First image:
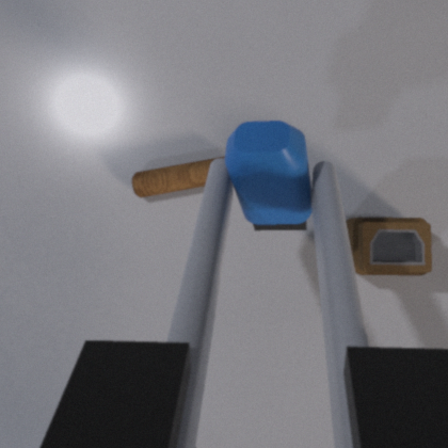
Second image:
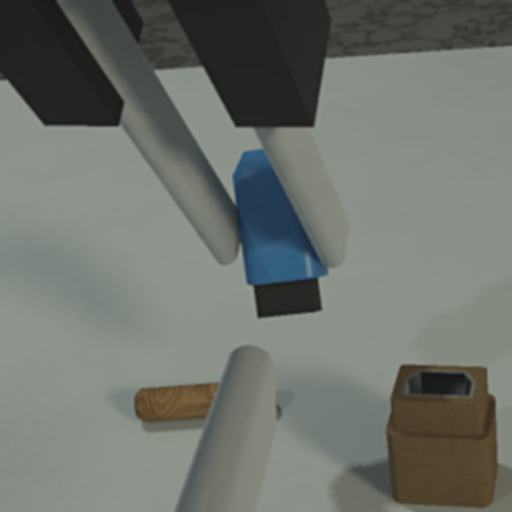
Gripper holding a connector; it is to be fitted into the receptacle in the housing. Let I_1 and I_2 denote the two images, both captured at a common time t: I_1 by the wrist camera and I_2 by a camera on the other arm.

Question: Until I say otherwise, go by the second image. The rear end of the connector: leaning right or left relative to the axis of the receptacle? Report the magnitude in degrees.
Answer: 1 deg left
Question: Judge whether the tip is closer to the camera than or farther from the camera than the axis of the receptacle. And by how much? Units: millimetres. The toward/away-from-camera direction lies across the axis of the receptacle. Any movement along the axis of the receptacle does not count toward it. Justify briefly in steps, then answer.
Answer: The second image: tip at (292, 314), receptacle at (439, 383)
The first image: tip at (281, 217), receptacle at (397, 247)
Let g be the gap along the axis, d the offset away from the second image's camera, and s the offset to the right in the second image
s ≈ -37.6 mm
In the second image it looks 21.7 mm out along the axis: 0.82 g + 0.57 d + 0.04 s = 21.7
In the first image it looks -3.7 mm across the axis (down is positive): -0.92 d - 0.39 s = -3.7
Solving: g = 14.4 mm, d = 20.0 mm
Answer: 20.0 mm farther
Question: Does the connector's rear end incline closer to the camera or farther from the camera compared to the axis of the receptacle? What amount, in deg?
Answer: 28 deg farther
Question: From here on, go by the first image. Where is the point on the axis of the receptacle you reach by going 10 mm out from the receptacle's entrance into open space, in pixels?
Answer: (404, 248)
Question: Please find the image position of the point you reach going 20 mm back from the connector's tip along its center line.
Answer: (273, 185)
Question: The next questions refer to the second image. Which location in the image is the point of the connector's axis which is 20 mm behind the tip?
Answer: (282, 241)
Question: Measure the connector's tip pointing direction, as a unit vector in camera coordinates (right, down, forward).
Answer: [0.12, 0.99, 0.09]
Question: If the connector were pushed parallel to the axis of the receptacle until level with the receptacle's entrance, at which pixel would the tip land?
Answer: (299, 358)
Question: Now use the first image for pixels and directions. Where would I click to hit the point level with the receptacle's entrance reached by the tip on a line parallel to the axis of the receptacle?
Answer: (280, 218)
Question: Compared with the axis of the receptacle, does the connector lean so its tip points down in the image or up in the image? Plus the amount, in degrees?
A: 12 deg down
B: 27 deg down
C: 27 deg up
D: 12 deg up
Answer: B
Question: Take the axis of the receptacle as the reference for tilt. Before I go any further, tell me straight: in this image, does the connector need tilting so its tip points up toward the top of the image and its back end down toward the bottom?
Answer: Yes
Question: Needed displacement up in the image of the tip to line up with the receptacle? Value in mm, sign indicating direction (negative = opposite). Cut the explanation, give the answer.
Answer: -10.2
